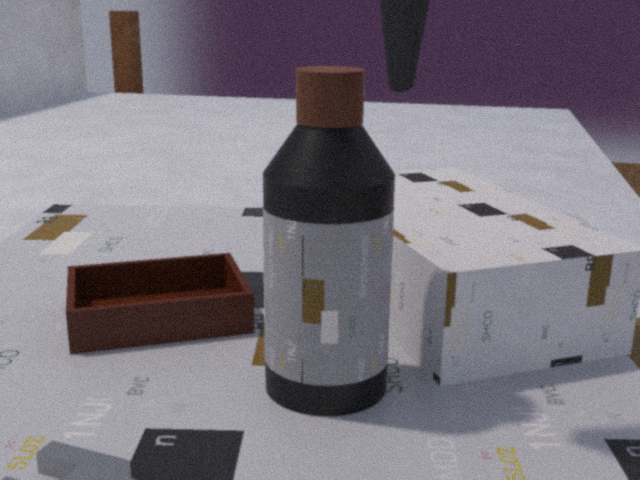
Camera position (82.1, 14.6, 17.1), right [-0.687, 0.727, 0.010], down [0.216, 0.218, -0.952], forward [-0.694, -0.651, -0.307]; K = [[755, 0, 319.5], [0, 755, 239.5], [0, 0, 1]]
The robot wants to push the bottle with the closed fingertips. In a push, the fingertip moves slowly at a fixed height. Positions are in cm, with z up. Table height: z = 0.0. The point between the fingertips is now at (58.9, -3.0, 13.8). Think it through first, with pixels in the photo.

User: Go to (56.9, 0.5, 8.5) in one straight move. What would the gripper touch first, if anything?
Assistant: Path of the gripper's tip: (401, 90) to (496, 230)
Height above the table: 13.8 cm to 8.5 cm
Nothing is in the way.
Answer: Nothing
